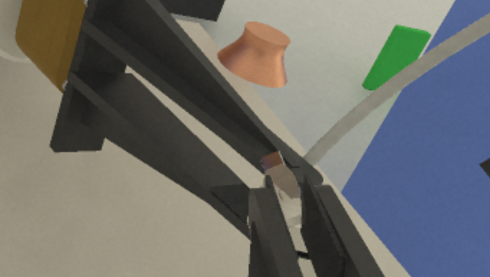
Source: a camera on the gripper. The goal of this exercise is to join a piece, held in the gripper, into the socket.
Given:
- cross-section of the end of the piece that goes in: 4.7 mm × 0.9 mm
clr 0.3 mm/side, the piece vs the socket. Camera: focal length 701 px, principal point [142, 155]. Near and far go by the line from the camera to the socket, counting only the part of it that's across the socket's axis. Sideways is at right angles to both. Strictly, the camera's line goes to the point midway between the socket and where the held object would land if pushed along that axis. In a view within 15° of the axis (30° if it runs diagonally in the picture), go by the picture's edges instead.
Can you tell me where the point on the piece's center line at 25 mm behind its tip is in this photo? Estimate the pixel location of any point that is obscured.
[292, 215]

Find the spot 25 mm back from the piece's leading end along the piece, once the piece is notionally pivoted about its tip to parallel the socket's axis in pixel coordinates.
[292, 215]

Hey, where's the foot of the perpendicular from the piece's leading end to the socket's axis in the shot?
[305, 262]

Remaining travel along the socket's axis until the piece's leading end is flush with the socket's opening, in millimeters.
3 mm

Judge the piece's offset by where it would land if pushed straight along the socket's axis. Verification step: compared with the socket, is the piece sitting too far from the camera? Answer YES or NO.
NO

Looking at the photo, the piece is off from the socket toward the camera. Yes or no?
Yes

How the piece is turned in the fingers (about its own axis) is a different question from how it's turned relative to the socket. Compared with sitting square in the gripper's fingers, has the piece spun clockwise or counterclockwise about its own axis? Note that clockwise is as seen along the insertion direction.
counterclockwise

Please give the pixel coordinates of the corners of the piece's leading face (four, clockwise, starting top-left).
[260, 158], [279, 150], [280, 153], [261, 161]

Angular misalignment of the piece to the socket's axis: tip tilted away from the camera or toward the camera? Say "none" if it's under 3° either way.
none

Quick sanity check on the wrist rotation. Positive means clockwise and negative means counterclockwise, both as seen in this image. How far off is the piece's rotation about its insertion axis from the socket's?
-42°

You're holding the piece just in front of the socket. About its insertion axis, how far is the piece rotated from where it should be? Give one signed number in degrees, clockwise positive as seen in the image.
-42°

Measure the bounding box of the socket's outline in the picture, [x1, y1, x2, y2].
[293, 251, 312, 259]

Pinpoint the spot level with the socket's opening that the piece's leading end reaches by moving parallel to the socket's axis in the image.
[268, 149]

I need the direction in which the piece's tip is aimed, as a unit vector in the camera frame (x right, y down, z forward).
[-0.01, -0.46, 0.89]

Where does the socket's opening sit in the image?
[302, 255]
